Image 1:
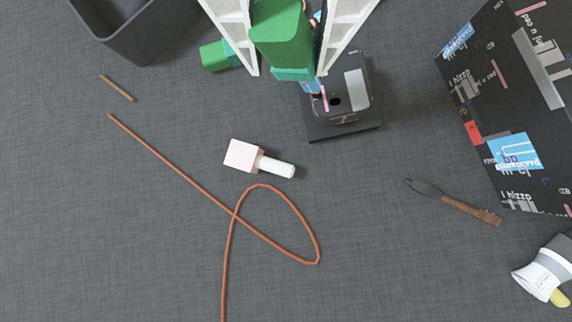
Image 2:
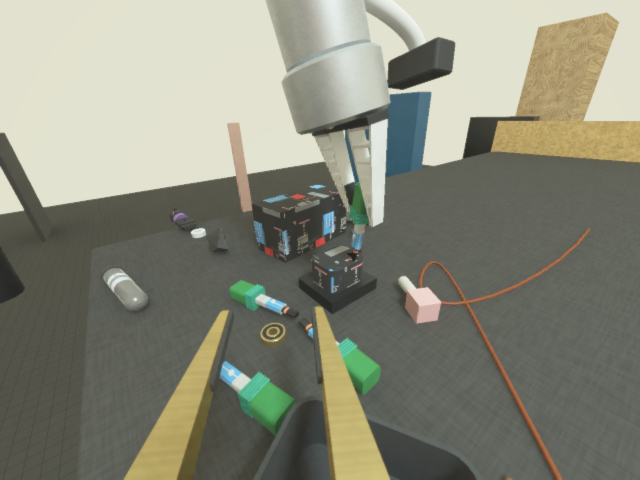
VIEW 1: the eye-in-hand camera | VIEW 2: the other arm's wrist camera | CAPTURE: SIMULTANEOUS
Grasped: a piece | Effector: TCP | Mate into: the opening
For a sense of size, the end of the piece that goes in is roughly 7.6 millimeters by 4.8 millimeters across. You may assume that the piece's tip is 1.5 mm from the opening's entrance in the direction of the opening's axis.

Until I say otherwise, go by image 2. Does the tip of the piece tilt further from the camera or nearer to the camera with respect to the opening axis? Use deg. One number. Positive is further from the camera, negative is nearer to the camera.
9.2
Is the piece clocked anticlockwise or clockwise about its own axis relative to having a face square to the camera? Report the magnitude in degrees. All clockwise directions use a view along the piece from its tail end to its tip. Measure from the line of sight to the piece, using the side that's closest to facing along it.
Hard to tell from this view: somewhere between 2.0 degrees clockwise and 64.0 degrees anticlockwise. A closer look or another angle would help.
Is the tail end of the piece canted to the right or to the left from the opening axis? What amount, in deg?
7.3 degrees right
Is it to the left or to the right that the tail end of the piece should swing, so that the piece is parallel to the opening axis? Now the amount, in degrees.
7.3 degrees left
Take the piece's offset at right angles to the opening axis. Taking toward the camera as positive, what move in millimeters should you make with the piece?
-12 mm
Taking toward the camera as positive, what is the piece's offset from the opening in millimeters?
12 mm
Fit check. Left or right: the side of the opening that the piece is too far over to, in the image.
Right
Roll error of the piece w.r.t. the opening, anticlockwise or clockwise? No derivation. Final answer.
clockwise
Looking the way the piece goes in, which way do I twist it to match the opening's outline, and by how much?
Counterclockwise, 22.1°
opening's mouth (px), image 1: (335, 101)
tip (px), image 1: (317, 96)
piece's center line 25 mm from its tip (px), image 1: (309, 82)
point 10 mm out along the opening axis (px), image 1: (336, 96)
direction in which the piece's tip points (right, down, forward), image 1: [0.33, 0.07, 0.94]
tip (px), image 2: (353, 259)
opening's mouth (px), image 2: (350, 254)
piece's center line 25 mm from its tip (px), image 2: (357, 240)
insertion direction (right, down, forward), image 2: [0.03, 0.90, 0.43]
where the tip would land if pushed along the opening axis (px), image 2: (353, 260)
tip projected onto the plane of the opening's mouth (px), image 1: (317, 96)
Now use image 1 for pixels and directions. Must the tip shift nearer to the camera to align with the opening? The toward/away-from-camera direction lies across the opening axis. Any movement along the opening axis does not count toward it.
yes
